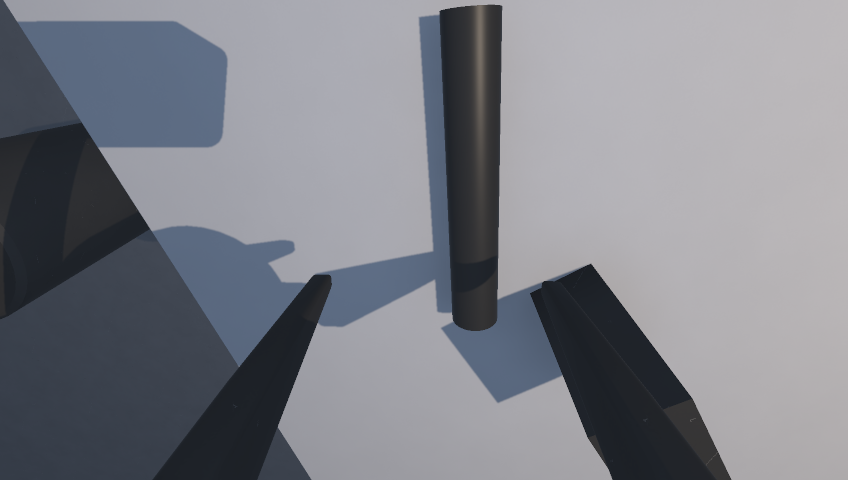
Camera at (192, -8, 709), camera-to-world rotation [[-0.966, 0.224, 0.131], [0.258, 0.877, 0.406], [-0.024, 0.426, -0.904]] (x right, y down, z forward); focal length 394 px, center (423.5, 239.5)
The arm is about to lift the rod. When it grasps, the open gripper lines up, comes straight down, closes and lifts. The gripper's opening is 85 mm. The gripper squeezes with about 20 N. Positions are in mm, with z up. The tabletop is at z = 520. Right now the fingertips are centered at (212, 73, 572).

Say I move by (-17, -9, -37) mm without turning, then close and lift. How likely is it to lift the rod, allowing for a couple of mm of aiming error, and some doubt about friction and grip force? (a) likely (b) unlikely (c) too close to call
c

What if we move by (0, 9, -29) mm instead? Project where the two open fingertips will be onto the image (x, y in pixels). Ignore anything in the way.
(352, 265) and (529, 270)

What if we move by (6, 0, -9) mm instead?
(324, 272) and (523, 278)

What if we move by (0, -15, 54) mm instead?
(263, 340) and (584, 350)

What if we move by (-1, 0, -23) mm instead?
(344, 254) and (530, 259)
